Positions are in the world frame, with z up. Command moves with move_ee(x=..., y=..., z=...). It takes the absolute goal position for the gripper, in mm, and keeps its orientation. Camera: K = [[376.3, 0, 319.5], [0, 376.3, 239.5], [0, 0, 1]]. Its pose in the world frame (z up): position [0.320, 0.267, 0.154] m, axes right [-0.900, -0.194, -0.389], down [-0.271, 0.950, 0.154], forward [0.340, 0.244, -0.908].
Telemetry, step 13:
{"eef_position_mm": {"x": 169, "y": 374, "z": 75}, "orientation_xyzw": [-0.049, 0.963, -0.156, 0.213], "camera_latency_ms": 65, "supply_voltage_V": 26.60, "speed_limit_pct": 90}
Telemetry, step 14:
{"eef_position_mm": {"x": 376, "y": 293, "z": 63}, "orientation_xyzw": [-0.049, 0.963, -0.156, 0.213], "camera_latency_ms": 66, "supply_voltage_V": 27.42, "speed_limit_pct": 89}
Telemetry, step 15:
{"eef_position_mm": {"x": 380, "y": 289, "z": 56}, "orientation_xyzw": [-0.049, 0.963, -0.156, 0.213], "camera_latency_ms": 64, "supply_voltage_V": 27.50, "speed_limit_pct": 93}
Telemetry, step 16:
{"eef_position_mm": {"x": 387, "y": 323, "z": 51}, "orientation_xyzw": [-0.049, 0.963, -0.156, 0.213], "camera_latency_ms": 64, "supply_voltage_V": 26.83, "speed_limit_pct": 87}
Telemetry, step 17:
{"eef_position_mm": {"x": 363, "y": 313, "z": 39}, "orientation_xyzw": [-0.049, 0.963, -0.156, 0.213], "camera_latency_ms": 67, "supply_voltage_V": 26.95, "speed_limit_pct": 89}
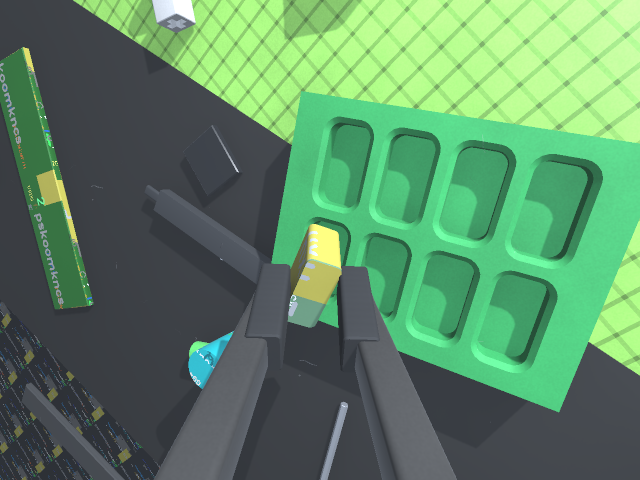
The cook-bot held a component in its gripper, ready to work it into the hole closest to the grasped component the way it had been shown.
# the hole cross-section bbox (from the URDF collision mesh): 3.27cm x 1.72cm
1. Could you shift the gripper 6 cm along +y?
move_ee(x=363, y=373, z=39)
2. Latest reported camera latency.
67 ms
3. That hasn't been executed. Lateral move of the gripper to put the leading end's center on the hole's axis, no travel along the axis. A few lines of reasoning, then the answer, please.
Now at {"x": 363, "y": 313, "z": 39}
Move by {"x": 0, "y": 5, "z": 0}
x: 363 + 0 = 363
y: 313 + 5 = 318
z: 39 + 0 = 39
=> move_ee(x=363, y=318, z=39)
